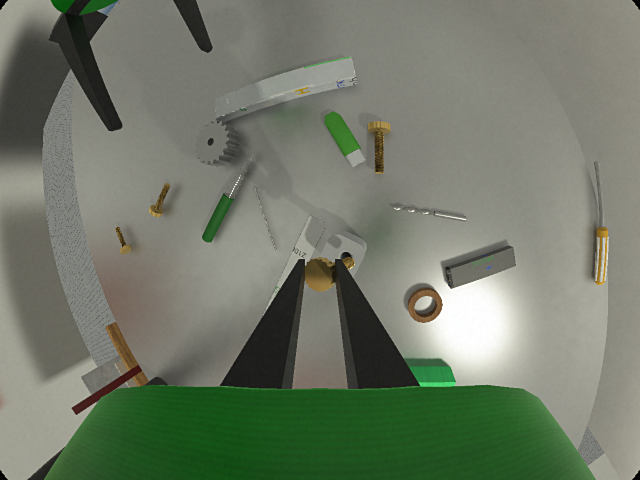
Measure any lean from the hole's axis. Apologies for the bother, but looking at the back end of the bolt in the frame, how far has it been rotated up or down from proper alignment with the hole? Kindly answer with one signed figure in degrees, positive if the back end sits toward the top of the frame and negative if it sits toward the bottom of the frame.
+2°
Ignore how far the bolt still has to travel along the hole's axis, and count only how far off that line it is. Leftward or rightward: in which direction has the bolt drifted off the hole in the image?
Rightward
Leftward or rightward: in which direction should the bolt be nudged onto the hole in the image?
Leftward
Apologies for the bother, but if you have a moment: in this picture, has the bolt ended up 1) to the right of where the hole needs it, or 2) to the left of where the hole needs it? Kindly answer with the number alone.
1
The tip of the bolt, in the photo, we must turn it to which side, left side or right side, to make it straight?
left
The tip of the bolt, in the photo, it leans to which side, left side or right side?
right
